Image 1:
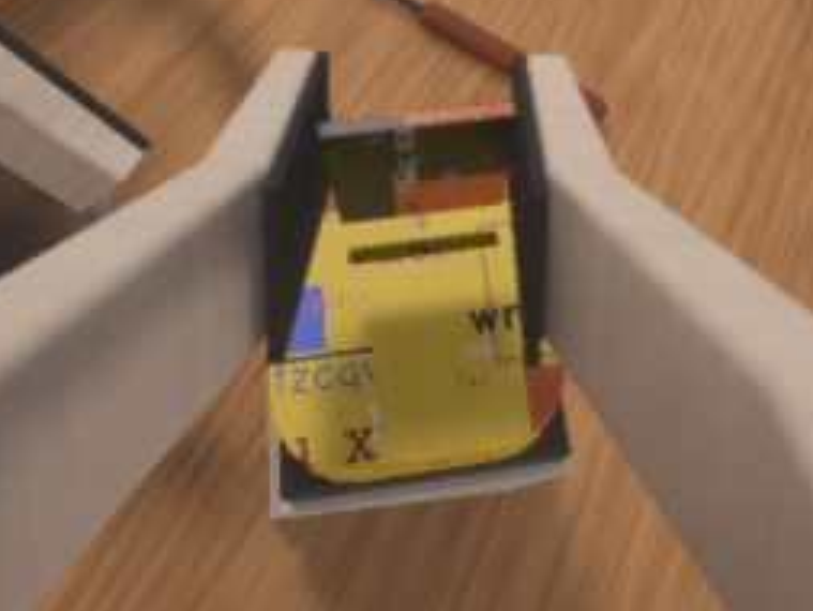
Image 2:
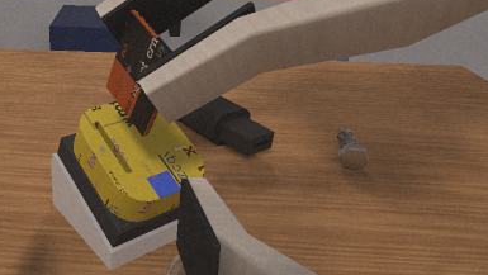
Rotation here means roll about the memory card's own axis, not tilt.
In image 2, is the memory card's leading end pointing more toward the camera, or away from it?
Away

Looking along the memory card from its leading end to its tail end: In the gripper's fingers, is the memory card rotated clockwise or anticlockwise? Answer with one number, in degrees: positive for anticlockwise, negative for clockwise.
-8
